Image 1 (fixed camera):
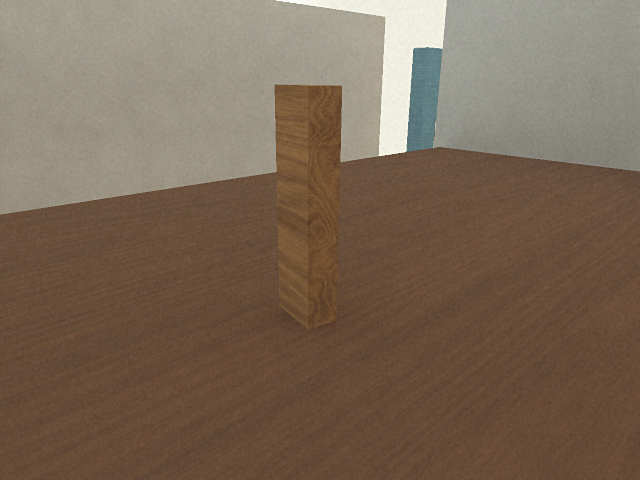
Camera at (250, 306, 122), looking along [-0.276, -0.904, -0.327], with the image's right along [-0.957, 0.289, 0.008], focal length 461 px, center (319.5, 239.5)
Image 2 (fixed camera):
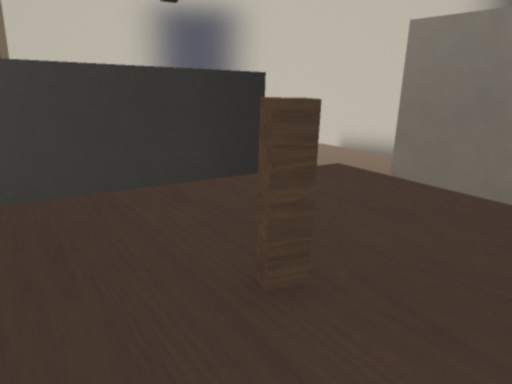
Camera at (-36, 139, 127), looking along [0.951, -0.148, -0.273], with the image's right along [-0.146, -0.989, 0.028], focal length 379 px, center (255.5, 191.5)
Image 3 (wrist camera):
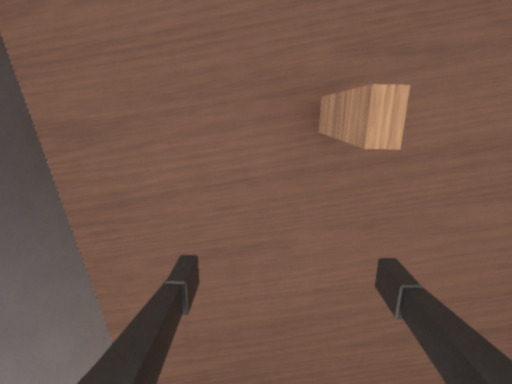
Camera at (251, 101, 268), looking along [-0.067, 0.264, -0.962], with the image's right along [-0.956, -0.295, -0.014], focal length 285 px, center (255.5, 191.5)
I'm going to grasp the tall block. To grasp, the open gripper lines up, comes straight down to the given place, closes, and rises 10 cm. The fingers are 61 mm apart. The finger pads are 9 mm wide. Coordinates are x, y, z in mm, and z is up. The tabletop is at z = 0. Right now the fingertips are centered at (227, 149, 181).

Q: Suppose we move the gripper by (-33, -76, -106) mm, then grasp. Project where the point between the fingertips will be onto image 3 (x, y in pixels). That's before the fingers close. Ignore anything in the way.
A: (359, 95)

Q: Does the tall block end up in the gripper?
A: Yes.

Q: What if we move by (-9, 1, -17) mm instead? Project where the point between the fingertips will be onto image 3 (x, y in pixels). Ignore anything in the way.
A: (304, 256)

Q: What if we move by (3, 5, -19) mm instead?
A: (273, 255)

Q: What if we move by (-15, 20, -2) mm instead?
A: (307, 325)

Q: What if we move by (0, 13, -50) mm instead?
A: (270, 239)

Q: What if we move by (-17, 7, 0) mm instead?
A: (324, 301)

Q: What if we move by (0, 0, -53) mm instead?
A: (277, 216)

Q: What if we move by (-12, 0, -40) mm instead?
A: (302, 232)

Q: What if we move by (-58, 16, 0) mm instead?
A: (420, 348)
